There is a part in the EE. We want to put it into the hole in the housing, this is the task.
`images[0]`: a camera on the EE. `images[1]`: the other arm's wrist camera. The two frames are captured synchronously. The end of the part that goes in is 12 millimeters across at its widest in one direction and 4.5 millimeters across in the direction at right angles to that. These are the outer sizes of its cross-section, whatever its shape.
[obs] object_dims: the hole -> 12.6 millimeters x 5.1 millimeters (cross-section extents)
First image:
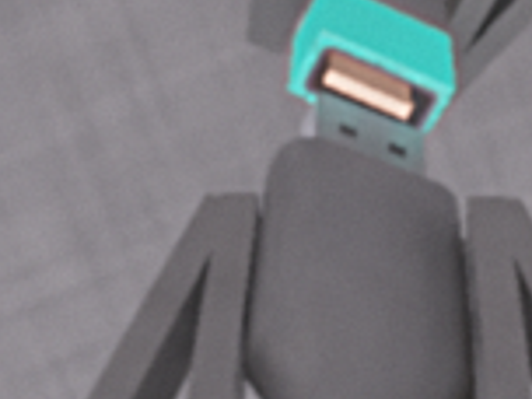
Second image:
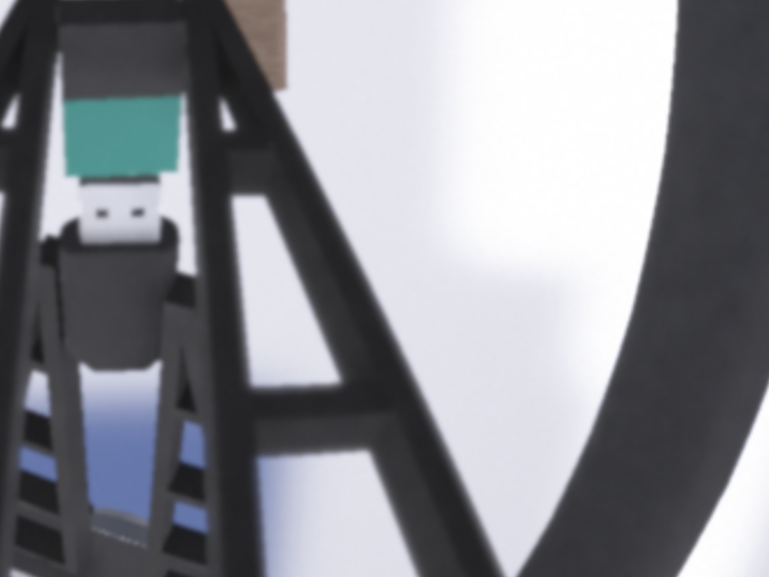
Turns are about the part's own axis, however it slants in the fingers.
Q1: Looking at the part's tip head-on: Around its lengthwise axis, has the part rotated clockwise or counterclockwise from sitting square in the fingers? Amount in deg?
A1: counterclockwise, 24 degrees
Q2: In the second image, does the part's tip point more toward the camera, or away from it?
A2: toward
